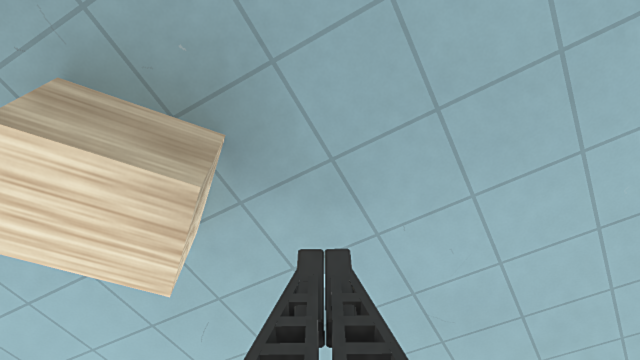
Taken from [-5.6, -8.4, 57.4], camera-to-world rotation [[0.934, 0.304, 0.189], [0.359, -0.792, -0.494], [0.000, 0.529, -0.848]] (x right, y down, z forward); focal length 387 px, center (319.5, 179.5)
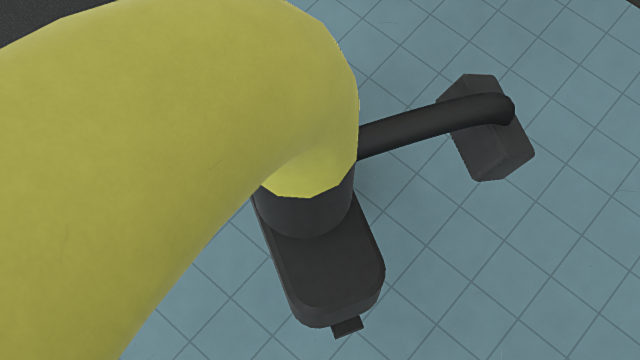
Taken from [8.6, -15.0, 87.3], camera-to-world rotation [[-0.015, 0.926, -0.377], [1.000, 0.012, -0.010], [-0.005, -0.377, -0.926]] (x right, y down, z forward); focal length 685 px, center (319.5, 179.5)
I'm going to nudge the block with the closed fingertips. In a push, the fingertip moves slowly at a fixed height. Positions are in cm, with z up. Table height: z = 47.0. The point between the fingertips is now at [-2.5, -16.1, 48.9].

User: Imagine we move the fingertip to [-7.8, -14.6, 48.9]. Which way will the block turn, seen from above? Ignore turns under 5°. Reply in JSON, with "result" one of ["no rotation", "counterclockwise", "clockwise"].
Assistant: {"result": "counterclockwise"}
